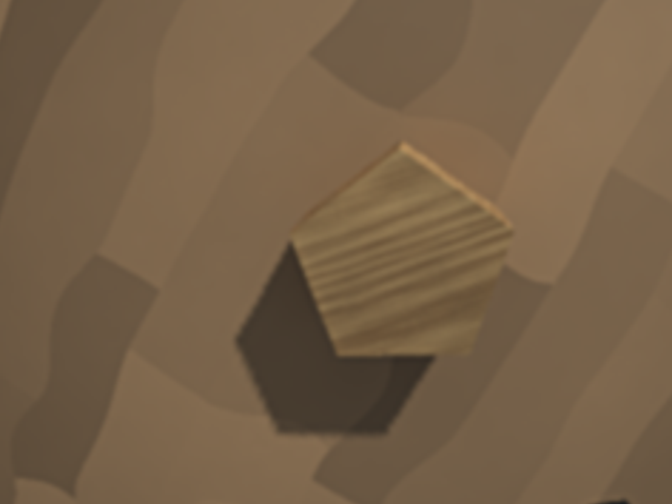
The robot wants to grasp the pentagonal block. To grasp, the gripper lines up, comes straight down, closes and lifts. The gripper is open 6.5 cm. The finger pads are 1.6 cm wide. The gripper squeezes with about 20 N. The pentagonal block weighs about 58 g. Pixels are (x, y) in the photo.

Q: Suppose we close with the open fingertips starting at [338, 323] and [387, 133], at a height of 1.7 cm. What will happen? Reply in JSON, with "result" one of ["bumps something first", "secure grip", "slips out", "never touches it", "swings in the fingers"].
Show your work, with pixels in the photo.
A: Way in: a finger hits the pentagonal block at [332, 341].
Answer: {"result": "bumps something first"}
